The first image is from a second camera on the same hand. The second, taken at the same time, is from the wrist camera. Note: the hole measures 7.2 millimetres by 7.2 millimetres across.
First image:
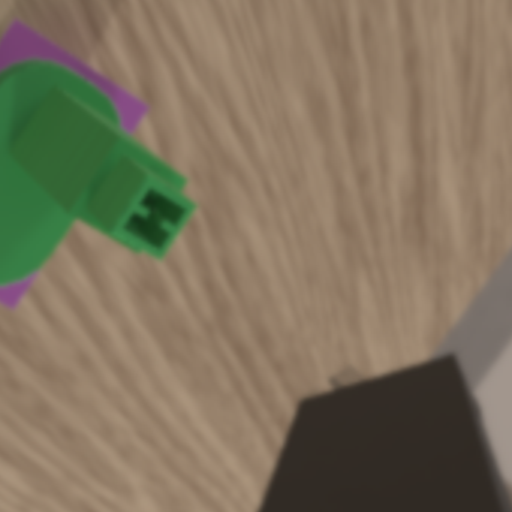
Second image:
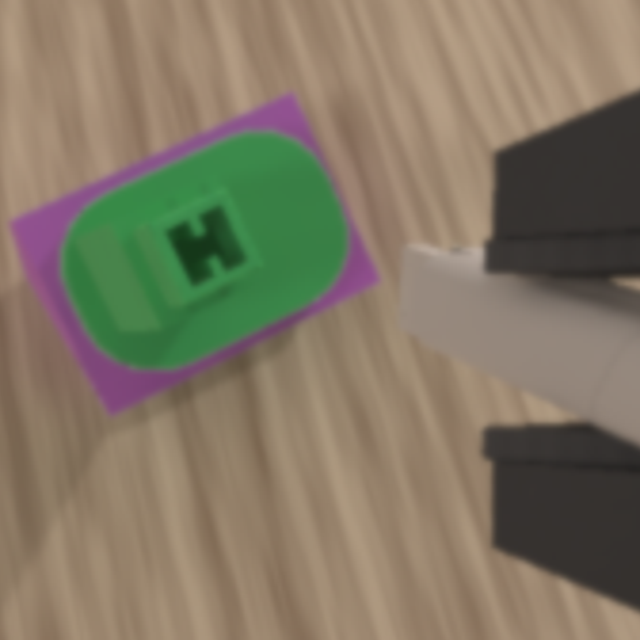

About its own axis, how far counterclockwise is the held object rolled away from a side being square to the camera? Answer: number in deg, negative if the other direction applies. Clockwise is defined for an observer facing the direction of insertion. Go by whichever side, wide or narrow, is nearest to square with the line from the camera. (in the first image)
-14
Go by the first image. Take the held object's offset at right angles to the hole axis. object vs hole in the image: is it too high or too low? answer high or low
high
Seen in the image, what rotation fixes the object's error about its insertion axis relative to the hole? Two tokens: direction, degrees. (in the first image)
anticlockwise 27
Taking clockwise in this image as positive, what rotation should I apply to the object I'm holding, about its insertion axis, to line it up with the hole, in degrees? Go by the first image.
-27°
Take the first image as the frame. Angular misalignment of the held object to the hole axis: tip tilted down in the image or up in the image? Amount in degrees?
Hard to tell from this view: somewhere between 3° down and 37° down. I'd look again from closer, or from another side.
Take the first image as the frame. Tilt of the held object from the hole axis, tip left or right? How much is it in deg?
Unclear from this view: somewhere between 6° left and 28° right. I'd look again from closer, or from another side.
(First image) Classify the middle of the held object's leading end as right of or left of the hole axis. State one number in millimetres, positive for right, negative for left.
-6
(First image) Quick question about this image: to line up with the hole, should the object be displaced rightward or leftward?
It should be displaced rightward.
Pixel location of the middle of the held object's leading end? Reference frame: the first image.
[330, 398]
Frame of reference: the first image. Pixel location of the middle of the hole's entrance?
[155, 219]
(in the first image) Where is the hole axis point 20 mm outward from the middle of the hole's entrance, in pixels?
[209, 266]
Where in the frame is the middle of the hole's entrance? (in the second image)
[206, 246]
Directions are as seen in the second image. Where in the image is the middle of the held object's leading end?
[427, 283]
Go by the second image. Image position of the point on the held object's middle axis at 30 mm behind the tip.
[613, 352]
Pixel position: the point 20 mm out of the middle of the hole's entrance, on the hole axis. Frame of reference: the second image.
[245, 235]
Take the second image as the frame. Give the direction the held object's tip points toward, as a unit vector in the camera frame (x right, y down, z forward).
[-0.39, -0.18, 0.91]
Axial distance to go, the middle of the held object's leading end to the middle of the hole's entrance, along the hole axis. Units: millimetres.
66 mm
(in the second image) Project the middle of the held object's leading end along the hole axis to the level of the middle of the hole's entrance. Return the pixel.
[241, 303]
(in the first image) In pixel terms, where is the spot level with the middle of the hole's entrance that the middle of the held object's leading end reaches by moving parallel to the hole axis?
[112, 199]
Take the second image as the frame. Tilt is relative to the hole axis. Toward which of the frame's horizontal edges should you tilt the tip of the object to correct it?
Toward the bottom edge
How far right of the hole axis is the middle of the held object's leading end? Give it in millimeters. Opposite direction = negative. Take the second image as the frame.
4
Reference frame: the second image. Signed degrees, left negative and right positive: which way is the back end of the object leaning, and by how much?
+4°
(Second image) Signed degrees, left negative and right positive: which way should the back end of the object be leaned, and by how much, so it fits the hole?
-4°
